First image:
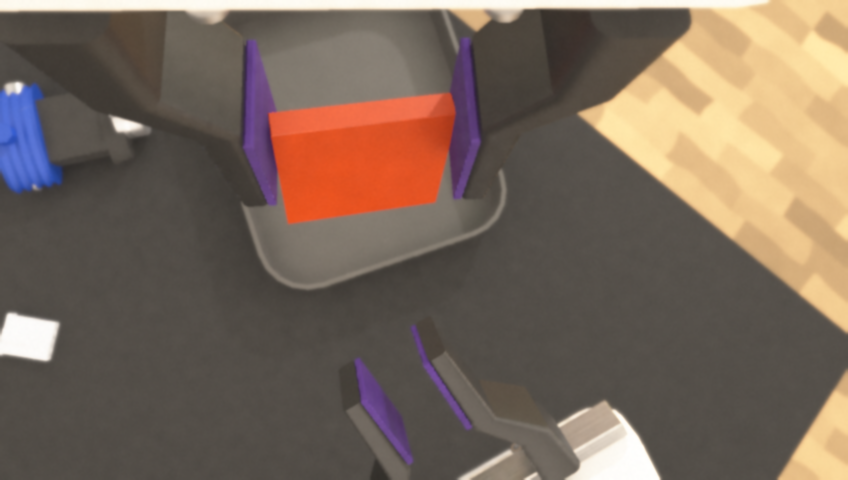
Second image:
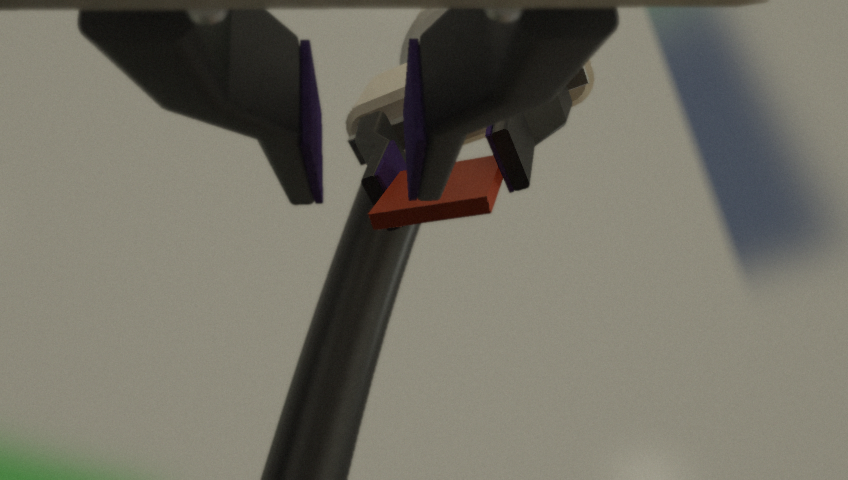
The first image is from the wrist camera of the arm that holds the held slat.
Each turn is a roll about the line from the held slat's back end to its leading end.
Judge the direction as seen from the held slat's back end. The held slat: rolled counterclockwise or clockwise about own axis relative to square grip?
Counterclockwise
